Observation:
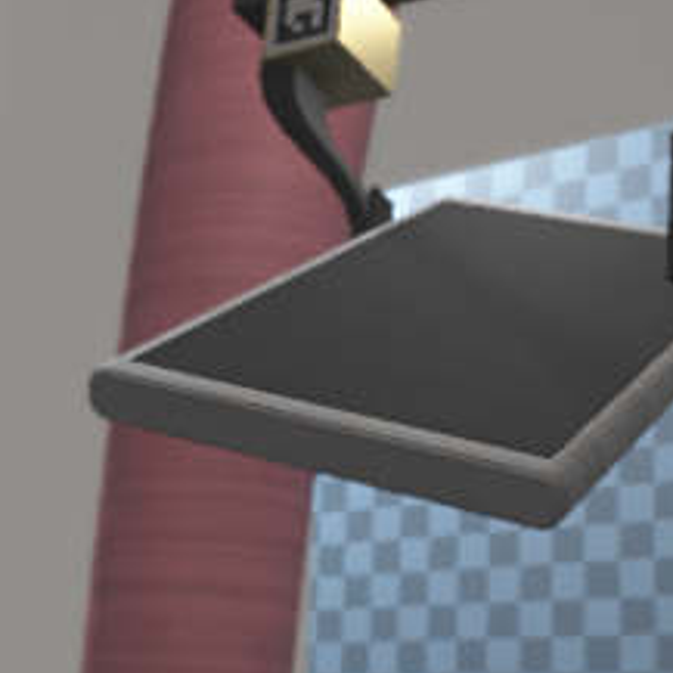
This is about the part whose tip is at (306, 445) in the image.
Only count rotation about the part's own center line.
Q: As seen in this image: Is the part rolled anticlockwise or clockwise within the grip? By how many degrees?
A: clockwise, 18°
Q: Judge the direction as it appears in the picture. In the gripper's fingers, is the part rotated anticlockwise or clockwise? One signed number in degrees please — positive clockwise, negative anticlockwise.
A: 18
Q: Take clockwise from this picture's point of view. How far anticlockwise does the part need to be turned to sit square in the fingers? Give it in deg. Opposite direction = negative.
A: 18
